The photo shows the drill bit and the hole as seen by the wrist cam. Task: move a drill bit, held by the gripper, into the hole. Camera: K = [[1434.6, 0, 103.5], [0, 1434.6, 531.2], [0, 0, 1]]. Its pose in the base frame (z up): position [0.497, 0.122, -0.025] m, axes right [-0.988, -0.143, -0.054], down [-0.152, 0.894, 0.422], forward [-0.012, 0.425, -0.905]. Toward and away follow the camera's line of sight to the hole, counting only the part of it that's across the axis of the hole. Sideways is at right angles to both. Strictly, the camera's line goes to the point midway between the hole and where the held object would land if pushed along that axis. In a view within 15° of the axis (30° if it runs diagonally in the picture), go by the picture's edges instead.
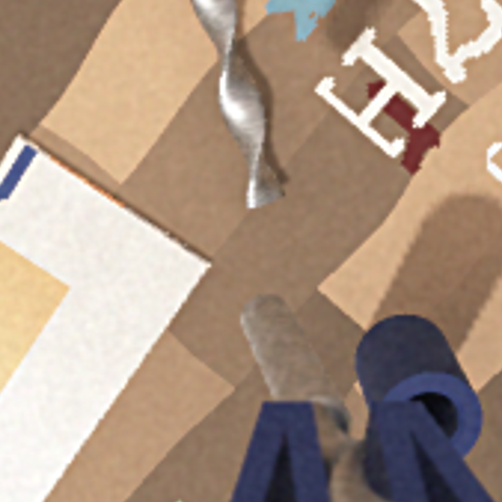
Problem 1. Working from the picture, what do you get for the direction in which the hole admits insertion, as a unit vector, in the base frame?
[0.00, 0.00, -1.00]
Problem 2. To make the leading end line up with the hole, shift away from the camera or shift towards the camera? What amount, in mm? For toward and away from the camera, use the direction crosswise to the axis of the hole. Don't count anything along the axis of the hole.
away, 21.8 mm
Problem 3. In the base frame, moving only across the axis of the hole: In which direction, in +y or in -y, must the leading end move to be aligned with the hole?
+y
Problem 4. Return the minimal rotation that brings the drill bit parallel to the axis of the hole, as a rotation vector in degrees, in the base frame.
[-2, 5, 0]
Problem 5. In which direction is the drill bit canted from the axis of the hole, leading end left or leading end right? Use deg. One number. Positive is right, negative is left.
-5
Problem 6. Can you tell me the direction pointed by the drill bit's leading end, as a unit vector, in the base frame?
[0.08, 0.03, -1.00]
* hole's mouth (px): [429, 422]
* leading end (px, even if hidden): [265, 316]
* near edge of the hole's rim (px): [420, 395]
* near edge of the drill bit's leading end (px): [259, 298]
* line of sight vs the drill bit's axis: 17 deg
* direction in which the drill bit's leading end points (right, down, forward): [-0.03, -0.40, 0.92]
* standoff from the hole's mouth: 12.1 mm
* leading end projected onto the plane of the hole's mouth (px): [260, 285]
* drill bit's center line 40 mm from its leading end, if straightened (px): [290, 464]
